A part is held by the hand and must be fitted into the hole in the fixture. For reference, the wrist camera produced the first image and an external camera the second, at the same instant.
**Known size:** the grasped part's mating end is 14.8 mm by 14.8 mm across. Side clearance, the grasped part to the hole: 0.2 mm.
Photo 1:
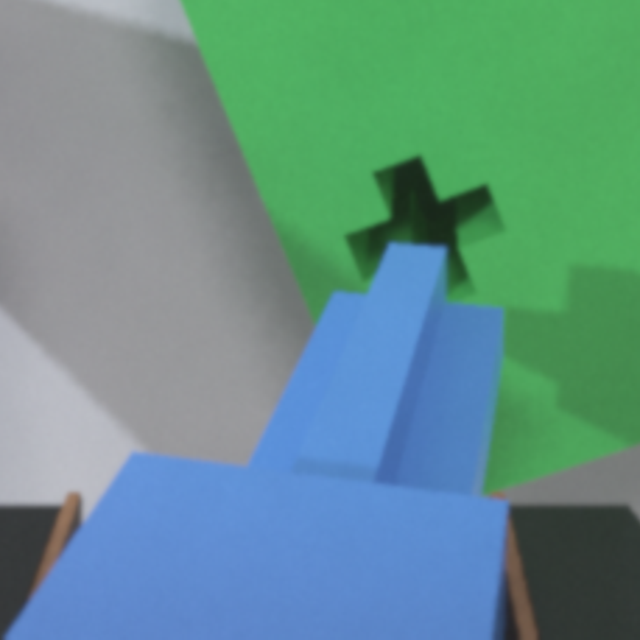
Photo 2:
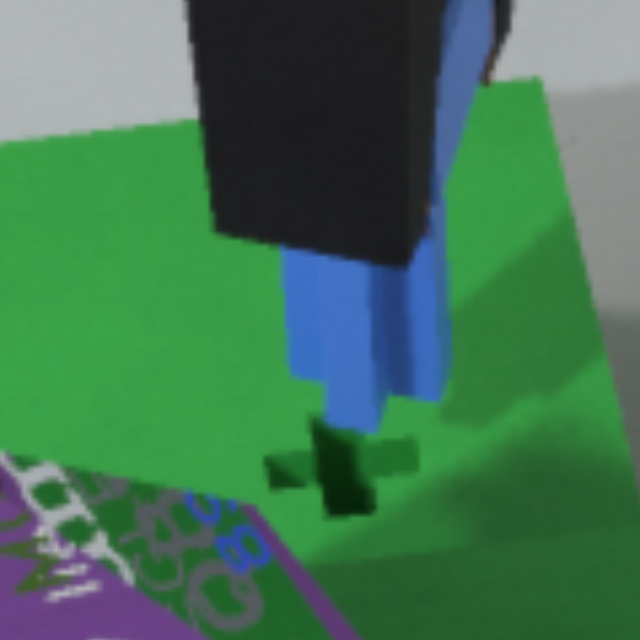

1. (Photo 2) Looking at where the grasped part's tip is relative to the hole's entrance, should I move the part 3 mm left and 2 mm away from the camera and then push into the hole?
No. Swing the part's back end 9° away from the camera, pivoting on its leading end. Twist it 22° counterclockwise, as seen from its back end. Then make that move, and push it straight in.
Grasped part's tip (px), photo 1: (418, 323)
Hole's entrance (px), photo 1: (424, 233)
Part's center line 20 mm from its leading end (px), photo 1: (376, 454)
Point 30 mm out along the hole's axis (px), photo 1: (426, 376)
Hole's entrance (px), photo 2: (343, 463)
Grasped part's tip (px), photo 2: (371, 373)
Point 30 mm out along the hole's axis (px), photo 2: (326, 226)
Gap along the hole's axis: 13 mm
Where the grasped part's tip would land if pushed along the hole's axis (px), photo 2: (377, 472)
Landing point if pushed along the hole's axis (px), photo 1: (418, 268)
